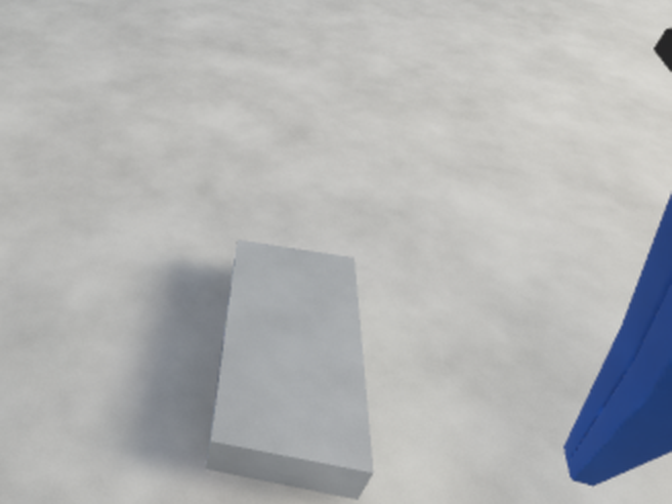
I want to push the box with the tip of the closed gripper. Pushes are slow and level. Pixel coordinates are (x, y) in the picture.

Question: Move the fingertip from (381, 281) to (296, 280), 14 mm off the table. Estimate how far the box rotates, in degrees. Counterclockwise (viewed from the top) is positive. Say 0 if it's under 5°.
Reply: 21
